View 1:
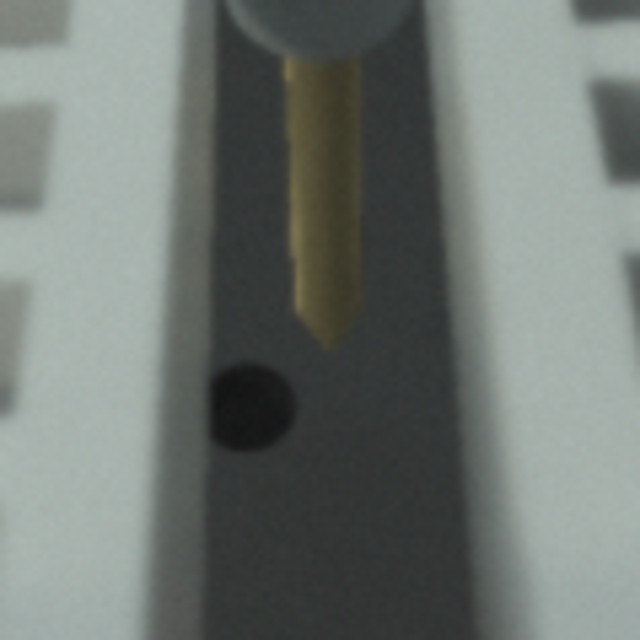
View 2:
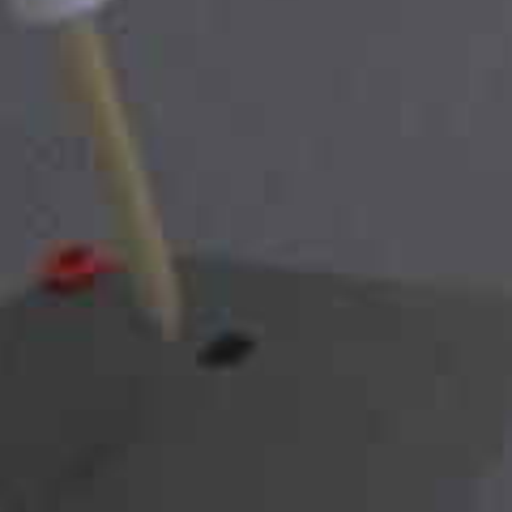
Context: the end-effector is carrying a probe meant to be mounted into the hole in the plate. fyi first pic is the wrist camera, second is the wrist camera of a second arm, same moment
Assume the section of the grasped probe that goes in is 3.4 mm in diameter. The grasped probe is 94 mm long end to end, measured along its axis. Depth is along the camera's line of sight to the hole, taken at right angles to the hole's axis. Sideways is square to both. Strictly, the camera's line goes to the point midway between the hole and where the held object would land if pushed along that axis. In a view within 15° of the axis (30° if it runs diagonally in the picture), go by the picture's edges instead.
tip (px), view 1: (331, 346)
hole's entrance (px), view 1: (247, 407)
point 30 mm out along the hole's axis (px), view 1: (221, 67)
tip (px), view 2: (172, 339)
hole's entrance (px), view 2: (225, 350)
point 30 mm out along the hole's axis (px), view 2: (157, 93)
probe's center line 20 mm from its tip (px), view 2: (115, 159)
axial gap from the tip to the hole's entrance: 4.3 mm
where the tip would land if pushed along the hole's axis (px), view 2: (182, 374)
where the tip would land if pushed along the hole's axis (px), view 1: (333, 391)
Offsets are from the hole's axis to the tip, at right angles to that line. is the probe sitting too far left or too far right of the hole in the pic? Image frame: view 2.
too far left
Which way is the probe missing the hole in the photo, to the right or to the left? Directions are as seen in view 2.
It's missing it to the left.
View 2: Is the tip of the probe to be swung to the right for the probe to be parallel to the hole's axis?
no
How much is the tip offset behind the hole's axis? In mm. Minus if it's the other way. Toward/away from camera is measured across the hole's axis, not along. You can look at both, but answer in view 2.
-1.7
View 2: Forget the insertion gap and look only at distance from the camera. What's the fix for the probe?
Move it away from the camera.
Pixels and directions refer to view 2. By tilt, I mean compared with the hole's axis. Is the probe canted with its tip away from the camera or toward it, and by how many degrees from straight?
Tip toward the camera, 6°
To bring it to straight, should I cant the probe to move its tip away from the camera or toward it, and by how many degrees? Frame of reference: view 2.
Tip away from the camera, 6°
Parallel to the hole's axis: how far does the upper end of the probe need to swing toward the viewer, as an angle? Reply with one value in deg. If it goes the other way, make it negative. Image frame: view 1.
-6
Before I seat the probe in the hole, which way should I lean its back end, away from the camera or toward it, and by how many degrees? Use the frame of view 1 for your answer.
Away from the camera, by 6 degrees.
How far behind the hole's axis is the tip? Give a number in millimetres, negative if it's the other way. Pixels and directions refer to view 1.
0.5
